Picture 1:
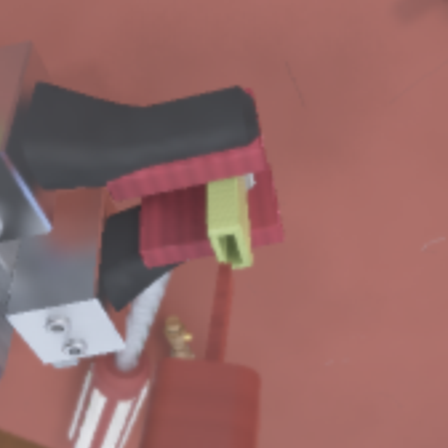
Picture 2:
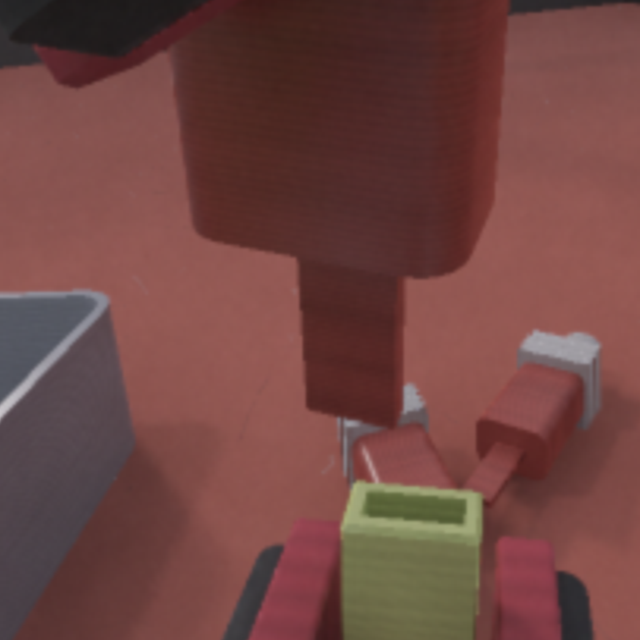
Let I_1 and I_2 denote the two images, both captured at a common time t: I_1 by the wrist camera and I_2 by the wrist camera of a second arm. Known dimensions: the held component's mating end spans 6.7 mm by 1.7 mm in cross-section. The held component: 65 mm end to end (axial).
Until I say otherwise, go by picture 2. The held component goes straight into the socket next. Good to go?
No. Swing the held component's back end 9° to the far side, pivoting on its tip. Twist it 10° counterclockwise, as seen from its back end. Move the held component 0.4 cm right and 0.1 cm to the near side. Then slide it straight in.
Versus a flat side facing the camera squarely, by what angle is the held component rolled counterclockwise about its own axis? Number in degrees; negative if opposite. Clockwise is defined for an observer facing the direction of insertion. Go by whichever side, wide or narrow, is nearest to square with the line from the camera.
-22
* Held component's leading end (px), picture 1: (226, 275)
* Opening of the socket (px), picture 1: (230, 250)
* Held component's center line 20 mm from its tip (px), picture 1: (206, 418)
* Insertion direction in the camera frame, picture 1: [-0.01, -0.69, 0.72]
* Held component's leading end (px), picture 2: (354, 412)
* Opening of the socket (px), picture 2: (414, 507)
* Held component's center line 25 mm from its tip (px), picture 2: (346, 81)
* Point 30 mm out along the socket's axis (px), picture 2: (425, 111)
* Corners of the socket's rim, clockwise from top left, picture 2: (366, 490), (466, 499), (464, 525), (360, 516)
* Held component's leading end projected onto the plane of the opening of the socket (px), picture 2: (355, 501)
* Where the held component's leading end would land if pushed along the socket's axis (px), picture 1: (224, 232)
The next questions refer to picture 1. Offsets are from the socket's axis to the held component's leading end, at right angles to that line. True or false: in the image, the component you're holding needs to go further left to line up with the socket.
False
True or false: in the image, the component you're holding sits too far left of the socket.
True
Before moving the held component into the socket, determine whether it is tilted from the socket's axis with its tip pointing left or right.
Right
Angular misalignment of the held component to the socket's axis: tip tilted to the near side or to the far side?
Near side
